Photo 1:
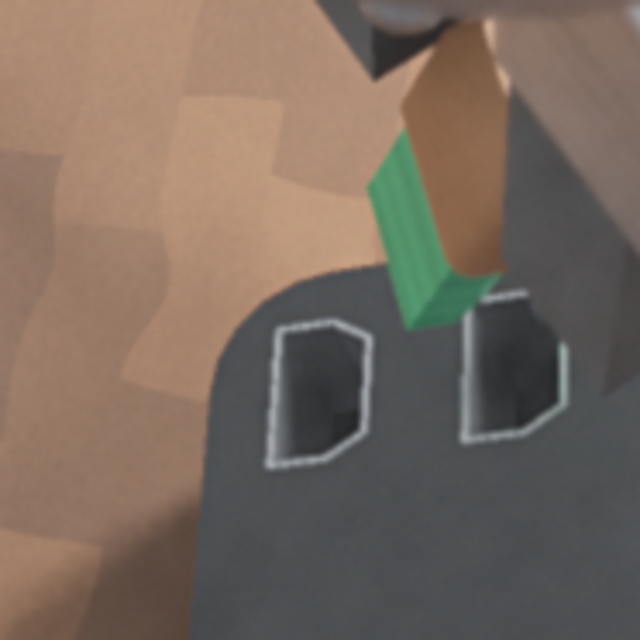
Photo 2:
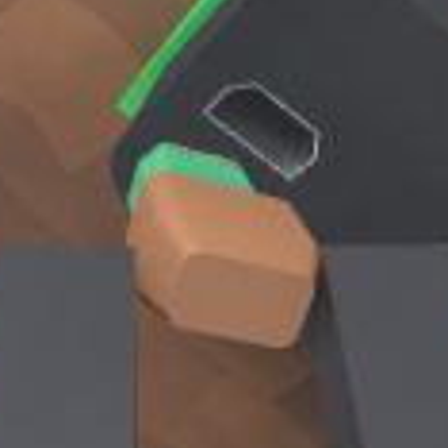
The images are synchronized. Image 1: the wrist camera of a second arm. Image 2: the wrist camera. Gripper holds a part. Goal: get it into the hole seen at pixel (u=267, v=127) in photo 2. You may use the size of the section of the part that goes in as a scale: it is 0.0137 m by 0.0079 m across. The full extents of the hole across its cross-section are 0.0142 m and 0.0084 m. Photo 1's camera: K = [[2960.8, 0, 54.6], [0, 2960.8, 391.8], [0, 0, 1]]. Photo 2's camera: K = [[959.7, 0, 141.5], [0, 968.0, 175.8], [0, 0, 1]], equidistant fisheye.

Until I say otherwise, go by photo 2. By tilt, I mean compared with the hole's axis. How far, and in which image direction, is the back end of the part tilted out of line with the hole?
17.5° to the right

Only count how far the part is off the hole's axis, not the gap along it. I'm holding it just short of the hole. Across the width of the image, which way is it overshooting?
To the left.

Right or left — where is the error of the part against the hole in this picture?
Left

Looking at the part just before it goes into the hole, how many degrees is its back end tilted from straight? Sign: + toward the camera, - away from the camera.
+31.2°

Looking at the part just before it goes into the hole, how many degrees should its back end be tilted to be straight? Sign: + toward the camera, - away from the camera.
-31.2°

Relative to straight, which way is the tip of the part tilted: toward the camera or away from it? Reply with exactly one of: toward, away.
away

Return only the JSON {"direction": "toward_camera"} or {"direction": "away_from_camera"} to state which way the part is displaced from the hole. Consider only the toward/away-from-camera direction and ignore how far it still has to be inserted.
{"direction": "away_from_camera"}

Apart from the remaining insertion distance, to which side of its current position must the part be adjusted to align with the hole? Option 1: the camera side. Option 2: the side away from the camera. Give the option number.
1

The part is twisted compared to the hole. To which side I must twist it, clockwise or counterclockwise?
Clockwise

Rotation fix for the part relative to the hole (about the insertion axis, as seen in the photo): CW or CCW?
CW
